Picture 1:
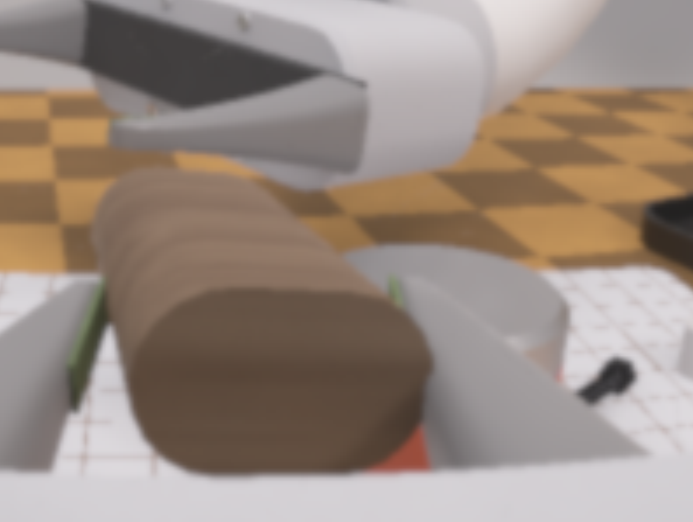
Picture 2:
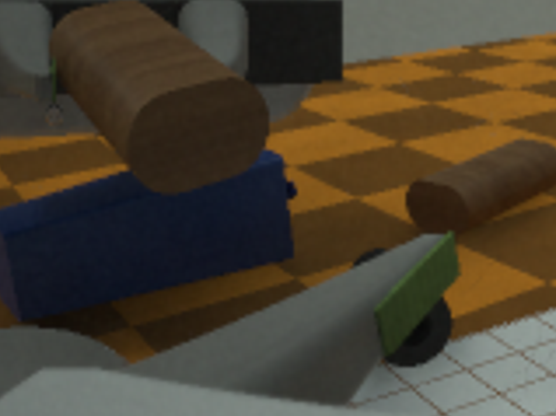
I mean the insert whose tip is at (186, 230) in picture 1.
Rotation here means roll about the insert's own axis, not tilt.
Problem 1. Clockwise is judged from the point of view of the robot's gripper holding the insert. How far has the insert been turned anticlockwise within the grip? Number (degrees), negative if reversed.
-7

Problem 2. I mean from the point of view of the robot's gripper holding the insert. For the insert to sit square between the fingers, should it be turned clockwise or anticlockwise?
anticlockwise

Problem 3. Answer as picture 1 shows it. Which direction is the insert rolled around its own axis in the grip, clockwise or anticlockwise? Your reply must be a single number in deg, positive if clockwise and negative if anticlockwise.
7
